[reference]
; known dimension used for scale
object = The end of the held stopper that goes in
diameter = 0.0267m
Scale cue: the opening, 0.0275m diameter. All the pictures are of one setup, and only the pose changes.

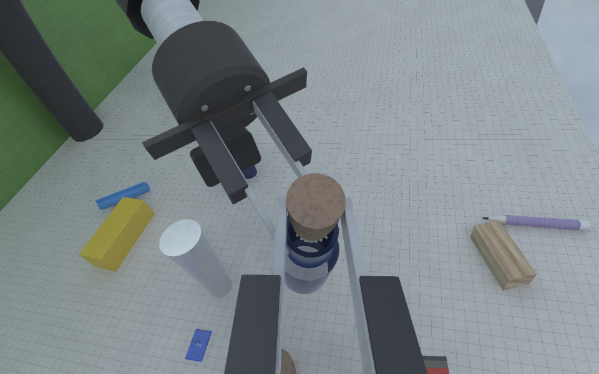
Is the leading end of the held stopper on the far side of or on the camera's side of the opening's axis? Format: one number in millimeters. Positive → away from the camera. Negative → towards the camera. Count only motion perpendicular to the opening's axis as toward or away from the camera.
0.0
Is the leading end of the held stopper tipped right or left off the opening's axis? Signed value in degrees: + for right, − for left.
0
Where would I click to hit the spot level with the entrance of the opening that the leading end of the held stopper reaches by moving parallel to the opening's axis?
x=311, y=229
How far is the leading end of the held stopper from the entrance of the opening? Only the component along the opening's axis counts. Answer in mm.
15.8 mm

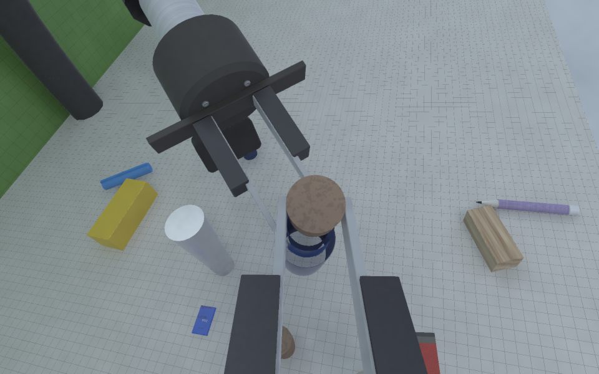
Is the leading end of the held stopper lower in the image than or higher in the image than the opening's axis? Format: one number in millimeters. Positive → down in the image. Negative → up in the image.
1.9
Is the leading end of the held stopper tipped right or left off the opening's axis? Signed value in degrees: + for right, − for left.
0
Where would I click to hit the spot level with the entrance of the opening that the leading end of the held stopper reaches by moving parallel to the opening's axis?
x=310, y=227
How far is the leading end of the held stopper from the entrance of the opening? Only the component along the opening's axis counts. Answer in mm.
Unclear from nearly end-on: about 10 to 33 mm. A side view would help.

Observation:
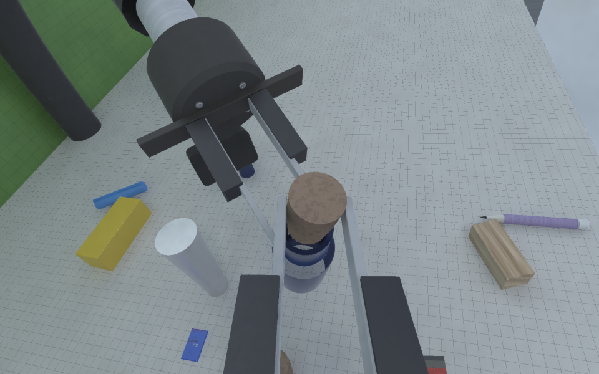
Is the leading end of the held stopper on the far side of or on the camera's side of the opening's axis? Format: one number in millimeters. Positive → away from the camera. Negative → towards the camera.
-3.3
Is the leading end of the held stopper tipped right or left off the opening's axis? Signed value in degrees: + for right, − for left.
-6
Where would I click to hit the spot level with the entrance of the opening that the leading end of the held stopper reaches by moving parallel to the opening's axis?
x=306, y=232
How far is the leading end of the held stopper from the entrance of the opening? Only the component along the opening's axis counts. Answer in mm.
13.8 mm

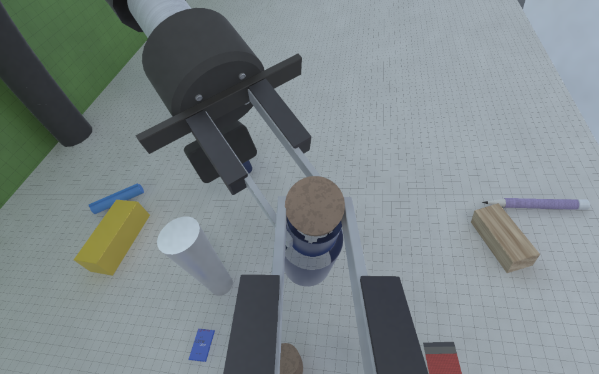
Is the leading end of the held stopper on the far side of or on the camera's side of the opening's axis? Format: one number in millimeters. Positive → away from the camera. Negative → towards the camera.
-2.2
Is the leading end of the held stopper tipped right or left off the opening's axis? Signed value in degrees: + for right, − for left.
3
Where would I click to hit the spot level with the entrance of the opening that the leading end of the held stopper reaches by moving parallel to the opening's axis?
x=315, y=219
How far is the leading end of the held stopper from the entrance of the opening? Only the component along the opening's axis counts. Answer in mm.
7.2 mm
